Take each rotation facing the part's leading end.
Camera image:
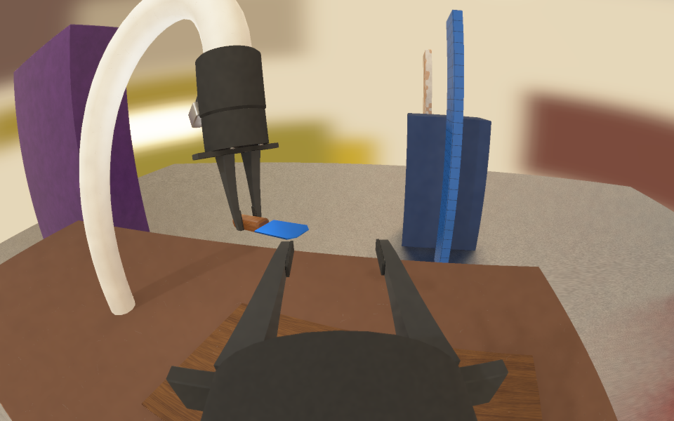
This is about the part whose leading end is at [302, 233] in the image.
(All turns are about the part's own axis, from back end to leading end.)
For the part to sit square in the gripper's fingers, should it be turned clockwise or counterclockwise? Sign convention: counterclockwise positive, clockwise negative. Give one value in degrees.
-11
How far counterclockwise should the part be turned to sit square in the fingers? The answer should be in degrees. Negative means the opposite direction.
-11
